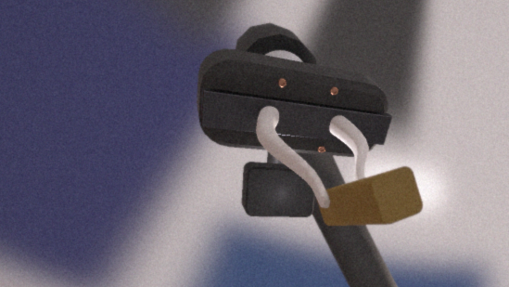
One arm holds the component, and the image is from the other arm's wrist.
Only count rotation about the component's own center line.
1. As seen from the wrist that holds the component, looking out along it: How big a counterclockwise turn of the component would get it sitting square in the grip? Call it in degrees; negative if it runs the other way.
+18.9
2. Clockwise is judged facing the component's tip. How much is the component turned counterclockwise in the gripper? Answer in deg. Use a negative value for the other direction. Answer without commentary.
+18.9
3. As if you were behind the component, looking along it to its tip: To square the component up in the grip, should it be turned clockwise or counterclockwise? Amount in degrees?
18.9° counterclockwise
